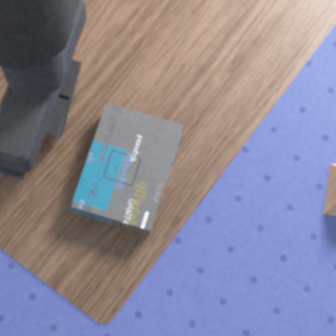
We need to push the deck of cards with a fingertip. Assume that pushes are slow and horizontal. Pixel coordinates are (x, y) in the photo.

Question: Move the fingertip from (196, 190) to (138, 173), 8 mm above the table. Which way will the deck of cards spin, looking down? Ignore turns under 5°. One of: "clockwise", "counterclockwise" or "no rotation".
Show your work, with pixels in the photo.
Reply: In the photo, it goes mostly left.
The center of mass is at (127, 168).
The push's line passes through the center of mass.
Pushing left, through the center of mass, slides it with almost no turn.
Answer: no rotation
